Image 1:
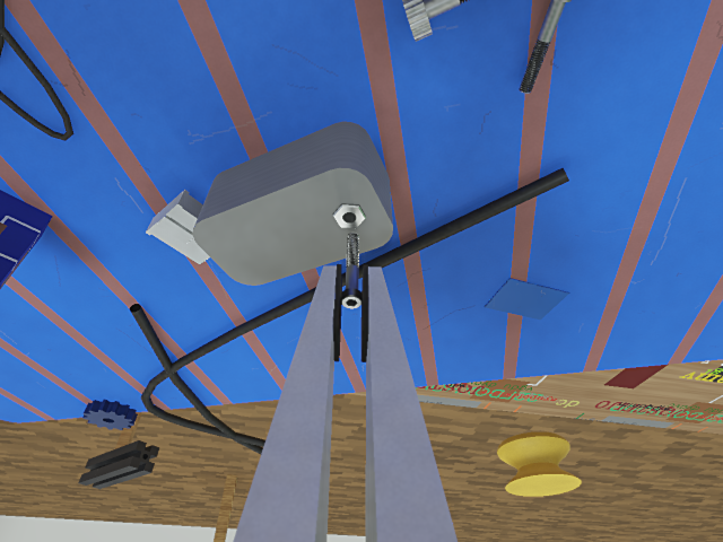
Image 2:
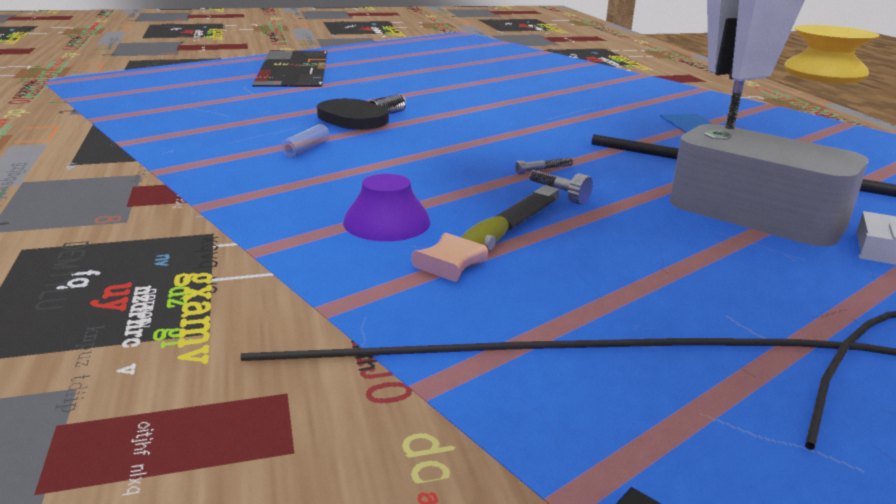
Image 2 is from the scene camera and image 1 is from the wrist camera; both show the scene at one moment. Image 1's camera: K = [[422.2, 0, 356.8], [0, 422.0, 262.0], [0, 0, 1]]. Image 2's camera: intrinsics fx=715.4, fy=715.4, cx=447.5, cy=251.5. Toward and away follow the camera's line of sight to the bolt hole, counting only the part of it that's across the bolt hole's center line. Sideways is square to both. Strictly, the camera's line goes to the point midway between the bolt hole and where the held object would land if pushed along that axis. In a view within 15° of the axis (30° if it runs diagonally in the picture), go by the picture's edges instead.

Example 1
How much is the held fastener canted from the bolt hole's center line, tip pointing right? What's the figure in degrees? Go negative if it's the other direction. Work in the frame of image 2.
0

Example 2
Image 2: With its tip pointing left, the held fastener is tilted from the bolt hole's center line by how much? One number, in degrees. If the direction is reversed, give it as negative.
0

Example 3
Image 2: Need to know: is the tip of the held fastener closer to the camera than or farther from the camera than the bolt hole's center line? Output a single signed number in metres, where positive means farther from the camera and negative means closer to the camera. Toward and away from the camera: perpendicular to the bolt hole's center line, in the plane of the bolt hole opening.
0.006

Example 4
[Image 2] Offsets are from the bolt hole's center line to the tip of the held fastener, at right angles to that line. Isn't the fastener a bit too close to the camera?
No
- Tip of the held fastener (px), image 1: [353, 236]
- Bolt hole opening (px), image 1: [349, 217]
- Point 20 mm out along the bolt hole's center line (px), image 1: [347, 263]
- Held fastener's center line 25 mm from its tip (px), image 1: [351, 295]
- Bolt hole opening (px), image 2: [718, 133]
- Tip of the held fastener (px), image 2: [729, 128]
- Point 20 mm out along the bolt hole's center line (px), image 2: [728, 83]
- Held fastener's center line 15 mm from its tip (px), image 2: [737, 91]
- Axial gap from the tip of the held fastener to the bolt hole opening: 0.001 m
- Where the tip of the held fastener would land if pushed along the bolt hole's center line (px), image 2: [729, 130]
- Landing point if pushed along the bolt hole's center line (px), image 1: [353, 234]

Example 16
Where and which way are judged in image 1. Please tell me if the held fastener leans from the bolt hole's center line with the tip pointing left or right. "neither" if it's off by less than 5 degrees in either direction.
neither
